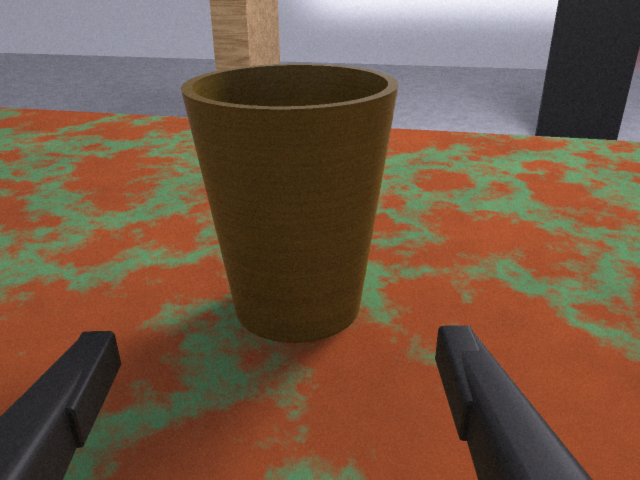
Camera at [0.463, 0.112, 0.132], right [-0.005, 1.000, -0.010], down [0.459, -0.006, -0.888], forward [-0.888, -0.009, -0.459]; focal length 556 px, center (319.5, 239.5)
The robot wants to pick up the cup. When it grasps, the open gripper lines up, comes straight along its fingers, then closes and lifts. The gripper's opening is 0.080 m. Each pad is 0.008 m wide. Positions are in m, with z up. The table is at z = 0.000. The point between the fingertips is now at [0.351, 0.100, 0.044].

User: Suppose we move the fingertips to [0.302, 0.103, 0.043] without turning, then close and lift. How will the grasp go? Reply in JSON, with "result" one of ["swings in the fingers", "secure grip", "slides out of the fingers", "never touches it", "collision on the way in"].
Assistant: {"result": "never touches it"}

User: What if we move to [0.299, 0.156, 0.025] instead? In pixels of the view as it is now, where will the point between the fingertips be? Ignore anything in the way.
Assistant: [449, 295]

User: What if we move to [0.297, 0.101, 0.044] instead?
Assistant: [290, 245]

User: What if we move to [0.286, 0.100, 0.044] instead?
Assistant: [291, 231]

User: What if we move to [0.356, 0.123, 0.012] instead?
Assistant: [364, 450]

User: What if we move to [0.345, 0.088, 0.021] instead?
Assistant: [240, 397]

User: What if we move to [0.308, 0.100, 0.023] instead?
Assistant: [289, 316]

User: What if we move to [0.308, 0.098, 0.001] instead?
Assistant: [286, 366]
